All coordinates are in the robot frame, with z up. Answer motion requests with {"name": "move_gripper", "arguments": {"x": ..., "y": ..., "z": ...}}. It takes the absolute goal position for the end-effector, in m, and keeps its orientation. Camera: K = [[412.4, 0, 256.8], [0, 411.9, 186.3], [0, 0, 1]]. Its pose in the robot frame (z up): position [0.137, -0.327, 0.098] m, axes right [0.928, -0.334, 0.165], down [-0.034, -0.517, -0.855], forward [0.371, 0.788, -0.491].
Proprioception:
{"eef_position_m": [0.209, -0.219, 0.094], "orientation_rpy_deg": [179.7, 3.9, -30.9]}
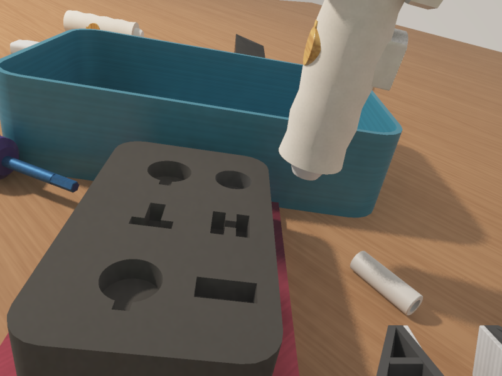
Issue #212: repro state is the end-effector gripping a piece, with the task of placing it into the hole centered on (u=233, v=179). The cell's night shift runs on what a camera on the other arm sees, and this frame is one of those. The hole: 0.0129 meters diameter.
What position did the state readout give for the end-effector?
[0.209, -0.219, 0.094]
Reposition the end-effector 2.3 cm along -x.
{"name": "move_gripper", "arguments": {"x": 0.186, "y": -0.219, "z": 0.094}}
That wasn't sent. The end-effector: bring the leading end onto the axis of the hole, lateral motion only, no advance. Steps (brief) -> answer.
Now at [0.209, -0.219, 0.094]
Move by [-0.023, 0.007, 0.000]
x: 0.209 - 0.023 = 0.186
y: -0.219 + 0.007 = -0.212
z: 0.094 + 0.000 = 0.094
So: {"name": "move_gripper", "arguments": {"x": 0.186, "y": -0.212, "z": 0.094}}
